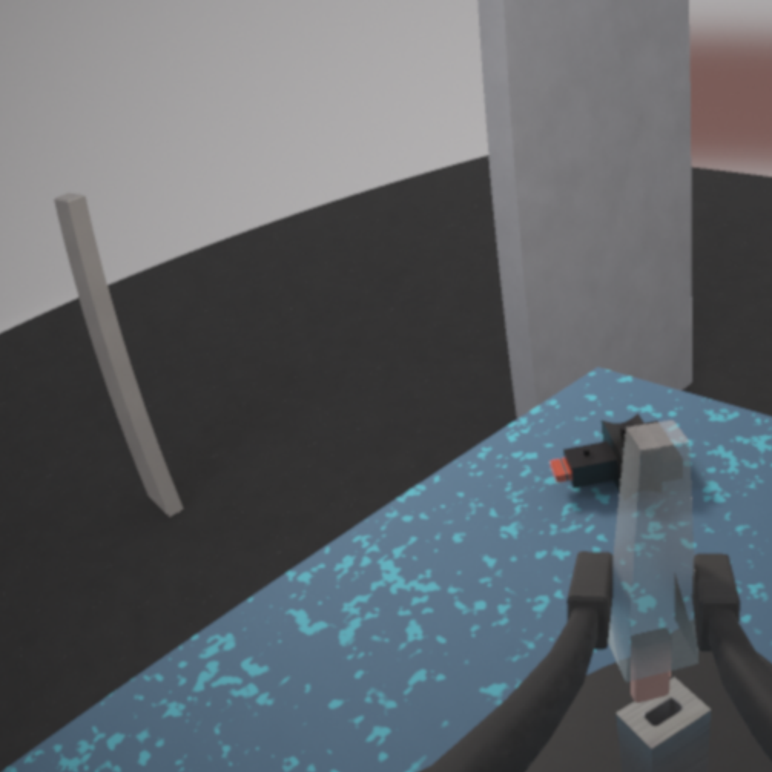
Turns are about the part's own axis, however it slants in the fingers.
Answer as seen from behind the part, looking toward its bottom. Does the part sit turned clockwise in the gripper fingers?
no
